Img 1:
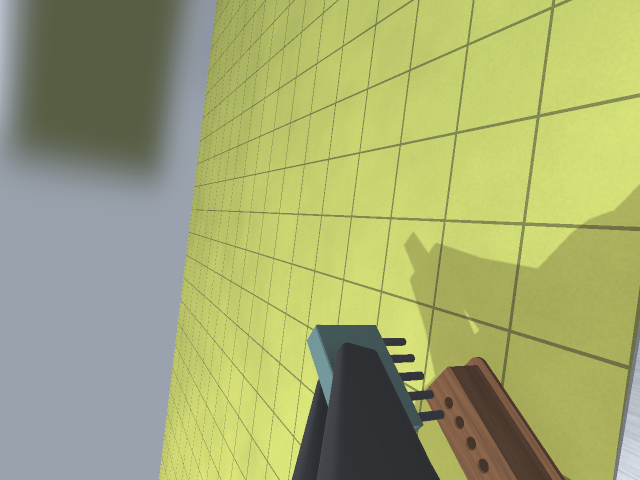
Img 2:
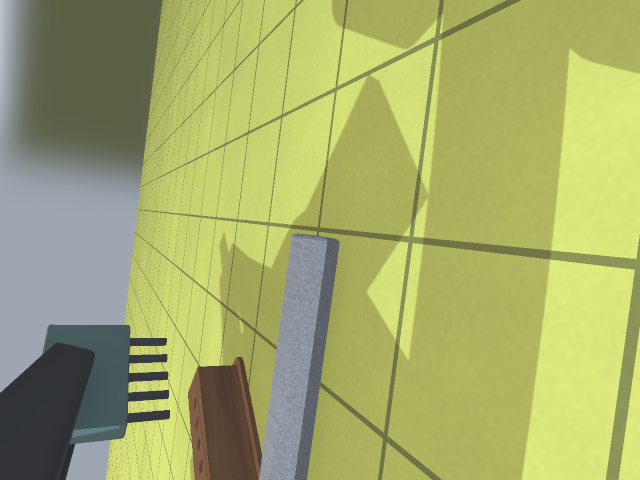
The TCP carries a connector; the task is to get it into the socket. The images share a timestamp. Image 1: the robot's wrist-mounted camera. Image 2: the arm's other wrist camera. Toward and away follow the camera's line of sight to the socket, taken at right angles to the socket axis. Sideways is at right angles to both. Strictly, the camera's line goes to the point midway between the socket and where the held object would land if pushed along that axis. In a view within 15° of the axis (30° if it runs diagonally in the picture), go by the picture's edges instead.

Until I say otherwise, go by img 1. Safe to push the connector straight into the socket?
No. Shift the connector 16.0 mm down in the image and 4.5 mm toward the camera. Then guide it straight in.
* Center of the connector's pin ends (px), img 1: (421, 375)
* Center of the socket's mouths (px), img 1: (470, 442)
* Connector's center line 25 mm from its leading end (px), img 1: (335, 381)
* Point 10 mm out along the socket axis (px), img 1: (438, 448)
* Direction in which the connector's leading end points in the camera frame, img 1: [0.88, 0.10, 0.47]
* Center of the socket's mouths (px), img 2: (198, 442)
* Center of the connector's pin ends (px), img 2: (167, 375)
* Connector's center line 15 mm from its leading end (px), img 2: (99, 378)
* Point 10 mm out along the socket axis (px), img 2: (152, 448)
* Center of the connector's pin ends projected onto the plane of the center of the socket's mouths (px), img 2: (195, 374)
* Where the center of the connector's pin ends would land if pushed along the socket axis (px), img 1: (441, 374)
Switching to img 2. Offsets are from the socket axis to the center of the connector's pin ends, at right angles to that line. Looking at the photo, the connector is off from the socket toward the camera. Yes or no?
No
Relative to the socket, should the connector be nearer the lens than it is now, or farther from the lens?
Nearer
